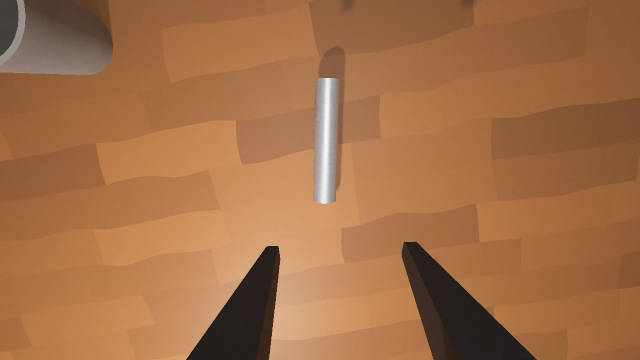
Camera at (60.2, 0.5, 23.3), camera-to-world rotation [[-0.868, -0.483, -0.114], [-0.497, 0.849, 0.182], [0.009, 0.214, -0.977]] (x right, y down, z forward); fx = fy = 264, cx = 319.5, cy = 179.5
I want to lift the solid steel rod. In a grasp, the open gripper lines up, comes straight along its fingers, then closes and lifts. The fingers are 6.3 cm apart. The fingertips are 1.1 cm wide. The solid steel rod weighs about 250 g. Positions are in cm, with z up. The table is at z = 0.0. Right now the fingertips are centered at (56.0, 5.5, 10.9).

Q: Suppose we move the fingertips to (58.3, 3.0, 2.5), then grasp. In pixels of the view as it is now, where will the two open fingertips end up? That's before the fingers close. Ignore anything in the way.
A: (284, 163) and (363, 161)

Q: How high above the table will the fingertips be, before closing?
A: 2.5 cm

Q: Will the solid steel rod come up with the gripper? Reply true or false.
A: false

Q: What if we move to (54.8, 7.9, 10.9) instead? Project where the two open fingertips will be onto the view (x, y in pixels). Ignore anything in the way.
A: (277, 297) and (395, 294)

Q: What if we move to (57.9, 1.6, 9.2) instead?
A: (286, 163) and (403, 159)

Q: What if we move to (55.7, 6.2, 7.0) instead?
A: (287, 234) and (382, 231)

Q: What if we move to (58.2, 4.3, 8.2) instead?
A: (262, 196) and (368, 193)

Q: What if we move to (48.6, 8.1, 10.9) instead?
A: (375, 348) and (487, 345)

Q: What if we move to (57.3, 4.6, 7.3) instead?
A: (276, 204) and (375, 201)

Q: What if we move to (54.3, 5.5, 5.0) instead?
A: (311, 224) and (397, 221)
